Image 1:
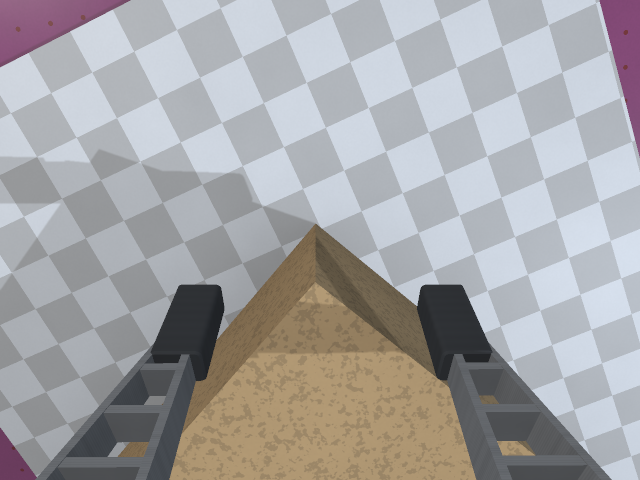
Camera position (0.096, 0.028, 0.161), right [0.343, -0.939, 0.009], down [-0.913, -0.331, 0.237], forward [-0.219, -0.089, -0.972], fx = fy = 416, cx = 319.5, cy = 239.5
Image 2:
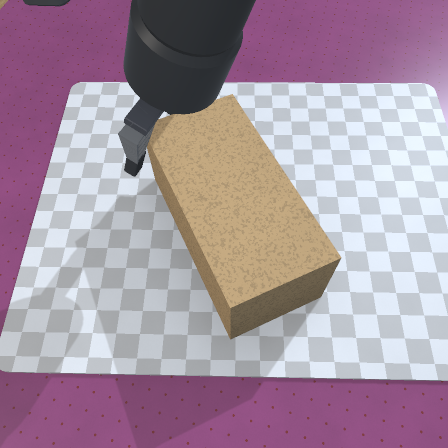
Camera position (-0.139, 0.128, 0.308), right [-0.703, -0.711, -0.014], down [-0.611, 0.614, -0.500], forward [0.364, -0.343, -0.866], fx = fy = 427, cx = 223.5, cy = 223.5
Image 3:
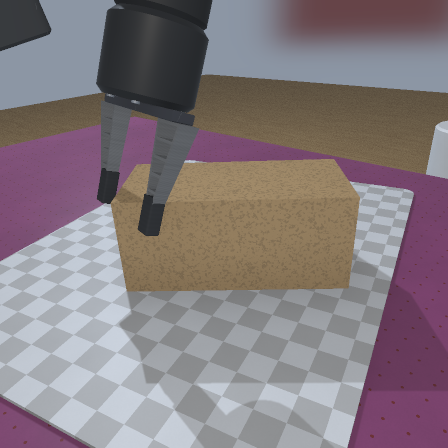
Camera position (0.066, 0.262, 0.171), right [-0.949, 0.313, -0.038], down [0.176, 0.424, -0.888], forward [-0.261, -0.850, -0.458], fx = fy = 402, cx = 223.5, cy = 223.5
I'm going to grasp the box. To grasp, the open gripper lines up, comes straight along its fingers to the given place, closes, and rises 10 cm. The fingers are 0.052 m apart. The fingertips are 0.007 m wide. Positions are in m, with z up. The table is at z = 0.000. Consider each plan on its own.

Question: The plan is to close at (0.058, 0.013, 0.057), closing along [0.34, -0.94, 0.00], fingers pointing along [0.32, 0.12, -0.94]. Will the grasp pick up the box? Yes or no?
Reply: No

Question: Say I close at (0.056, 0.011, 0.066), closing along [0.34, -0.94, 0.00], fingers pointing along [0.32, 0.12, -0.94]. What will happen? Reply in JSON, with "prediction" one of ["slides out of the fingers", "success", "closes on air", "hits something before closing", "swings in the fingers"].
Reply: {"prediction": "slides out of the fingers"}

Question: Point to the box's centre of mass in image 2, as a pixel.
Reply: (231, 211)
